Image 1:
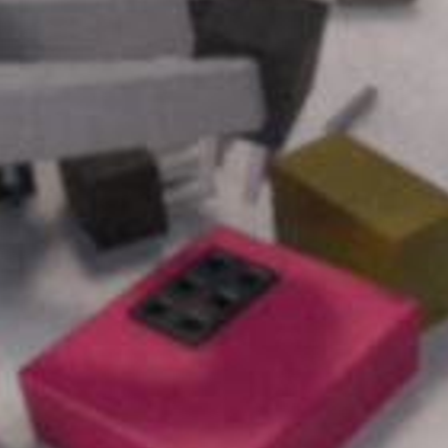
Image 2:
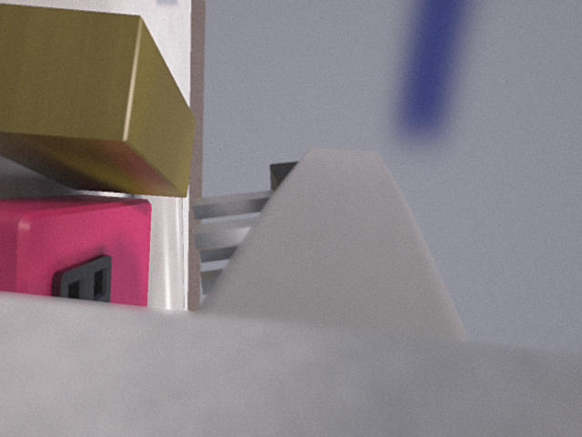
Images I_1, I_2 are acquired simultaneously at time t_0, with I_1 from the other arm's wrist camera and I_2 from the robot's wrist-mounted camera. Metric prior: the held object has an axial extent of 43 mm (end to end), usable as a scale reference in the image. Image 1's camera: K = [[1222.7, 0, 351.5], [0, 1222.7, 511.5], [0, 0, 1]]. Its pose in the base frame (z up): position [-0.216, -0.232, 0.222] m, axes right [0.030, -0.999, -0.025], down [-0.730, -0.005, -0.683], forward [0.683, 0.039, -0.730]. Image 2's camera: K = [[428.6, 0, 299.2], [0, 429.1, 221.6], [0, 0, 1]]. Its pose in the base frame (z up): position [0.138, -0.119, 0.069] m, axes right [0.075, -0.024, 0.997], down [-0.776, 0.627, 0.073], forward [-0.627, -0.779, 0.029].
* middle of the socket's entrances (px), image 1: (203, 291)
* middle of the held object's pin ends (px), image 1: (238, 172)
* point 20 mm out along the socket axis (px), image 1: (195, 227)
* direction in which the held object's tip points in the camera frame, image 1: [-0.22, 0.70, 0.68]
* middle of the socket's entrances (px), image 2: (87, 339)
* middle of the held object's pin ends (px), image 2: (200, 267)
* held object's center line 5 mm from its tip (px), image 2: (222, 264)
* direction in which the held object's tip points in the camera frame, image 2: [-0.97, 0.12, -0.19]
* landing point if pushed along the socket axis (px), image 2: (88, 259)
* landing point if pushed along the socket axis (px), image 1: (246, 255)

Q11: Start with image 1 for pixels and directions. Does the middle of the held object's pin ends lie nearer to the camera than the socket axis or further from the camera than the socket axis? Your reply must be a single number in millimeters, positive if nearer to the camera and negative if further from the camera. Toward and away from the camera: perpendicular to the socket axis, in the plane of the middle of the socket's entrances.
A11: -14.5

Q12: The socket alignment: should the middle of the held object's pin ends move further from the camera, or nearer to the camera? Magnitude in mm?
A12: nearer, 14.5 mm

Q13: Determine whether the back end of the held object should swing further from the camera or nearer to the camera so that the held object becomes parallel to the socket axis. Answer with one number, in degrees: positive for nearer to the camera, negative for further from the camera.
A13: 0

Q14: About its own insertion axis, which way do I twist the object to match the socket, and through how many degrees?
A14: Clockwise, through 25 degrees.

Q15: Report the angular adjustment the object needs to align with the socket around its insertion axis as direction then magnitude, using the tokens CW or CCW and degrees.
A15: CW 25

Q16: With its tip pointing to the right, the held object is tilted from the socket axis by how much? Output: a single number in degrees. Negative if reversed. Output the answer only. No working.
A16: -15

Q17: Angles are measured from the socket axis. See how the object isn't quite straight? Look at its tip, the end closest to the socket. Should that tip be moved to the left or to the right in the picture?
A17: Right

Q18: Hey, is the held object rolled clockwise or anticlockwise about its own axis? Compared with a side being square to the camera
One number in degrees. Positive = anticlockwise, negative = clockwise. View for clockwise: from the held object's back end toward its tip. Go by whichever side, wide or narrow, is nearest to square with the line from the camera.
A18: -9

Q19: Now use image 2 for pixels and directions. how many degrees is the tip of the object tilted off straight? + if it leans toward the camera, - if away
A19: +7°

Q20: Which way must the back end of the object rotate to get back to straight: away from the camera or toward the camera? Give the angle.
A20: Toward the camera, 7°
